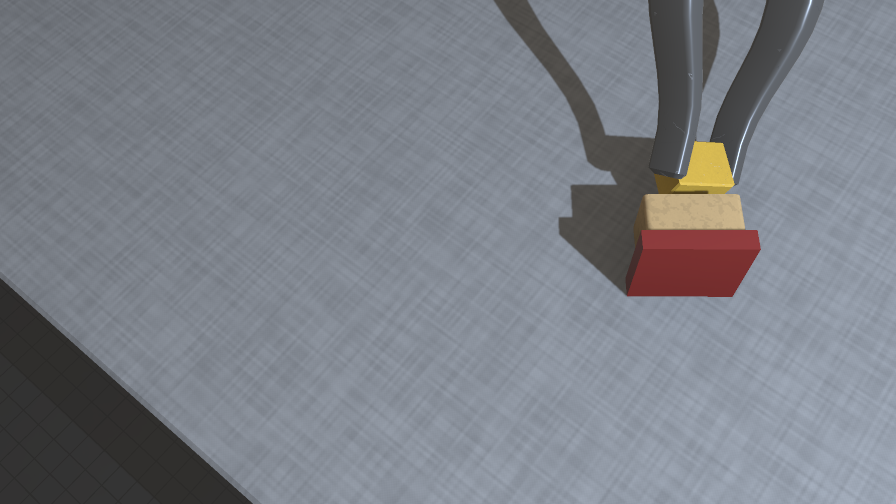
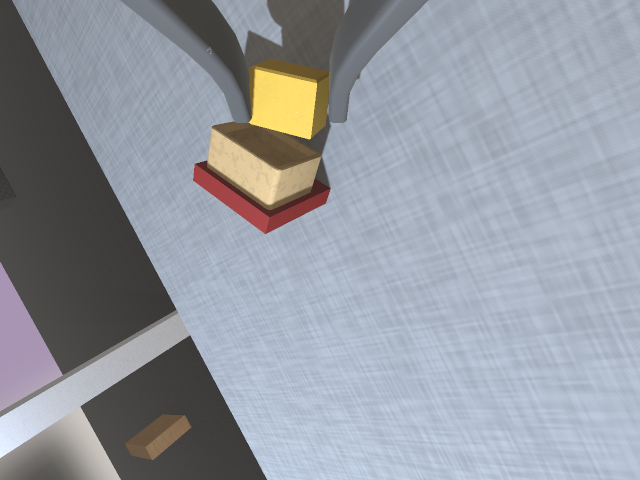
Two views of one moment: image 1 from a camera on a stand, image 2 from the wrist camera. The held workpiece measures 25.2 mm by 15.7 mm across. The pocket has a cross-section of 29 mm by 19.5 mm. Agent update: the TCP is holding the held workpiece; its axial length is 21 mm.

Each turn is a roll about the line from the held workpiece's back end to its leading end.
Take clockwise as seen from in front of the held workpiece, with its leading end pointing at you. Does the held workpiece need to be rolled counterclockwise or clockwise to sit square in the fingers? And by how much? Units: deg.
20° clockwise
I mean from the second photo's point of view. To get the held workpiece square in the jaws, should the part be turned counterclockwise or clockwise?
Counterclockwise
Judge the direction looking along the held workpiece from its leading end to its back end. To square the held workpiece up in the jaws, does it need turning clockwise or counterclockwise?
Clockwise
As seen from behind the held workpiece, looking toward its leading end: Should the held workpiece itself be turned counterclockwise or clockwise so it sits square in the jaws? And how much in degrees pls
20° counterclockwise
